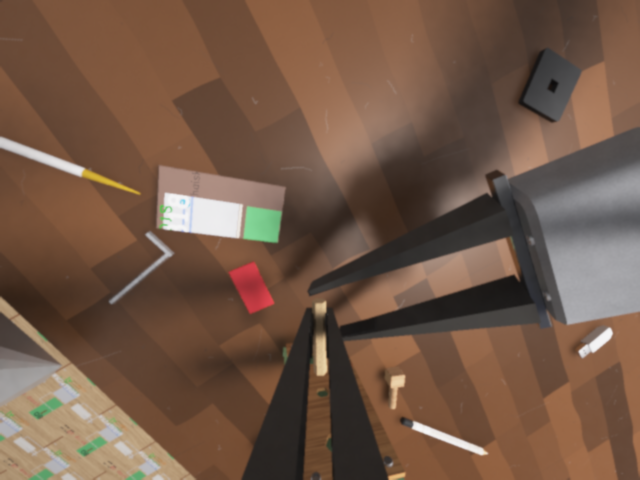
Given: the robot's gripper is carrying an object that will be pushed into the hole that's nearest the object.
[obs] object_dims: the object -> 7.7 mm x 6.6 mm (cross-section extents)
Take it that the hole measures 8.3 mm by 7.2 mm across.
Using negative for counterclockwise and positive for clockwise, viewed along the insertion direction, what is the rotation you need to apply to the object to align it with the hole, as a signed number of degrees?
-11.7°

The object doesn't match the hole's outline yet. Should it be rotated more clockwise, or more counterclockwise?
It should be rotated more counterclockwise.

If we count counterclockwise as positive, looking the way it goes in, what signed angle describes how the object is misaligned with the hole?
-11.7°

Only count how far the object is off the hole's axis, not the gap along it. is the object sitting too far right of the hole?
no

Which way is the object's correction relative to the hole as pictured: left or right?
Right

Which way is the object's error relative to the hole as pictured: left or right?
Left
